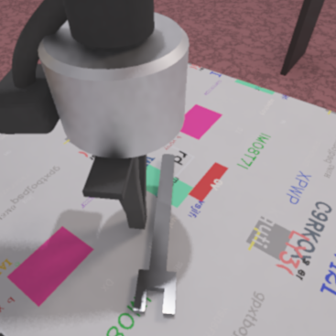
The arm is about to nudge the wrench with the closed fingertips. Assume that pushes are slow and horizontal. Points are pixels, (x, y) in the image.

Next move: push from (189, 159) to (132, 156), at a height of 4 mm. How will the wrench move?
It slides, and turns counterclockwise by about 25° (seen from above).
